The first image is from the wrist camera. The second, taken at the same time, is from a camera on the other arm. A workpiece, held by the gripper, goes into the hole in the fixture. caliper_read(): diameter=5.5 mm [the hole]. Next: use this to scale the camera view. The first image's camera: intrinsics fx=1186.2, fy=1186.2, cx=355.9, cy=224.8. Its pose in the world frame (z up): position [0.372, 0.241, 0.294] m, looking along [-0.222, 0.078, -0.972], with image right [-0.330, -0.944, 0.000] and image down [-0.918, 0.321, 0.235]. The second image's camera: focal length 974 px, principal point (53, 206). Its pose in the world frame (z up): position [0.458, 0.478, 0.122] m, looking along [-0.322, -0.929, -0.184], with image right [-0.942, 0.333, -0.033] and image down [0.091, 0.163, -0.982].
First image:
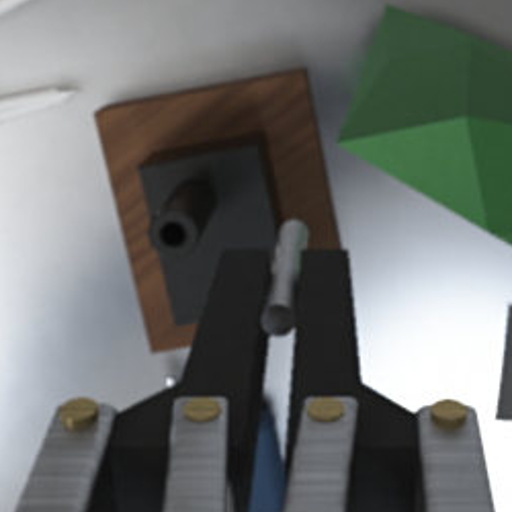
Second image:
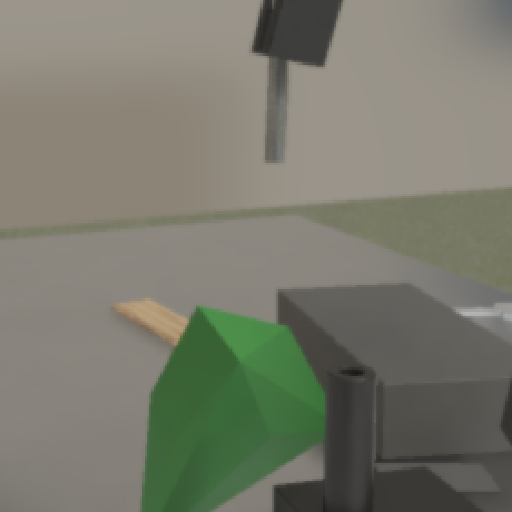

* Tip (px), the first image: (294, 233)
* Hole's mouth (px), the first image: (173, 235)
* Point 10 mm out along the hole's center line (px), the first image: (165, 246)
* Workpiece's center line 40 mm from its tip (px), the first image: (280, 309)
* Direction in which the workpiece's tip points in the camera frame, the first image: [0.00, -0.27, 0.96]
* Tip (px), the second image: (274, 161)
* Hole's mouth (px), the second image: (351, 370)
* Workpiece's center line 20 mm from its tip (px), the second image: (278, 80)
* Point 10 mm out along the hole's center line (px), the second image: (352, 329)
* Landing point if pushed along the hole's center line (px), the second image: (272, 333)
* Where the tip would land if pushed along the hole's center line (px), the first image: (304, 183)
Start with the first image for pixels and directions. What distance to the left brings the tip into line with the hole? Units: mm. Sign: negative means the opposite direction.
29.0
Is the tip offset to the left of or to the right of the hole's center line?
Right
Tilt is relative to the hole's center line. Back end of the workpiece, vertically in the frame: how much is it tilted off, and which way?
2°, down
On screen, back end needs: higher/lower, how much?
Higher, 2°
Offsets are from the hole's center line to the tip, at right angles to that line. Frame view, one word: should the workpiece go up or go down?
down
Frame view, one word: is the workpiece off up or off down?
up
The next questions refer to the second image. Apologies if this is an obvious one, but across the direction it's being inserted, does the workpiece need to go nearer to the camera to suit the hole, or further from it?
nearer
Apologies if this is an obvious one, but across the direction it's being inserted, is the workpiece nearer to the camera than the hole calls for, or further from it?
further
